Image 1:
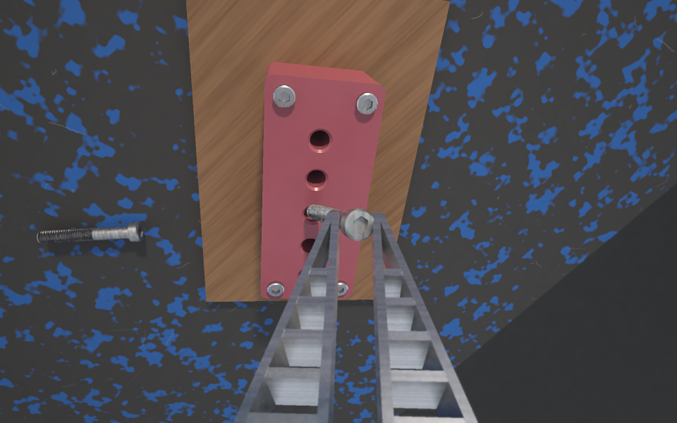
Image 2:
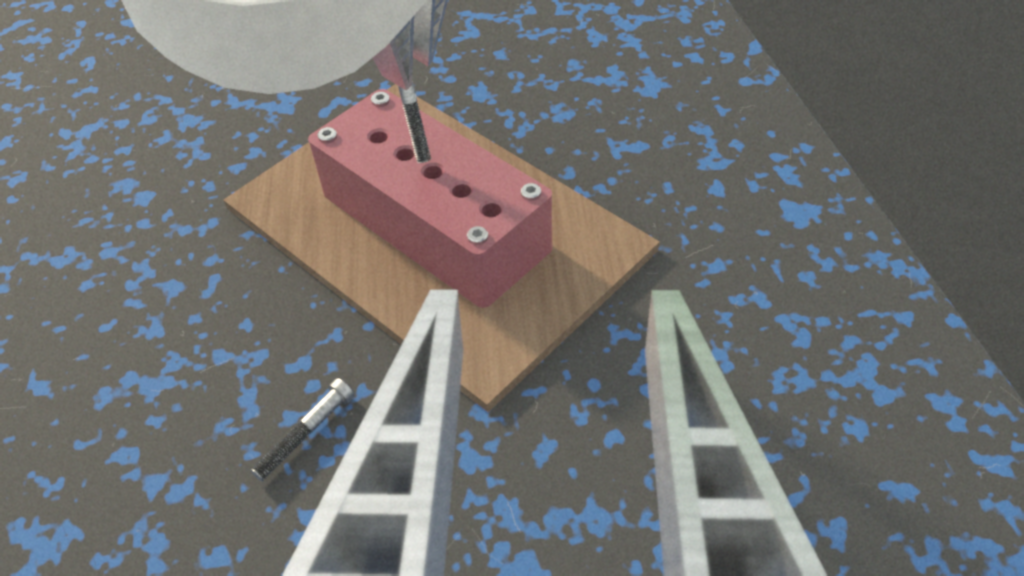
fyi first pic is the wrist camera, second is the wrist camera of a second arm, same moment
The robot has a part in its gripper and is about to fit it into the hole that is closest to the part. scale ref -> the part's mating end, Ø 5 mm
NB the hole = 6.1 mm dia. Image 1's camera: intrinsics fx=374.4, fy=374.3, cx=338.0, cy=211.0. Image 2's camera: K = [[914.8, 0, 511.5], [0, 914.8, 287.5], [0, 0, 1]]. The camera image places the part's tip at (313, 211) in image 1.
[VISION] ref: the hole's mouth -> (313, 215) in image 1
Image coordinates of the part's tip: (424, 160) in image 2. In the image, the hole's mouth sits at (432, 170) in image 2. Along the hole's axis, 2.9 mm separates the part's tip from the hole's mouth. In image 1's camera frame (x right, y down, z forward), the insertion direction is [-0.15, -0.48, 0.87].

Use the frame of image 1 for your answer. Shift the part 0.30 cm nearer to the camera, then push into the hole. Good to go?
Not yet. That move goes the wrong way. Swing the part's rear end 17° to the left and 21° further from the camera, pivoting on its leading end. Shift the part 0.30 cm further from the camera. Then push it straight in.
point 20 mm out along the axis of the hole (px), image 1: (319, 248)
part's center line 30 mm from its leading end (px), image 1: (350, 222)
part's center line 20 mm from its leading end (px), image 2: (409, 99)
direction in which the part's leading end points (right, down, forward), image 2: [0.19, 0.88, 0.43]
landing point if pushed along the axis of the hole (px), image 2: (425, 167)
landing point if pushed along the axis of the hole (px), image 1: (312, 207)

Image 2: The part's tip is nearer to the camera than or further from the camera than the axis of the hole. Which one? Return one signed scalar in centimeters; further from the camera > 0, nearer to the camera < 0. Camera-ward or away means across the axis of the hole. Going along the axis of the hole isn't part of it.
0.21
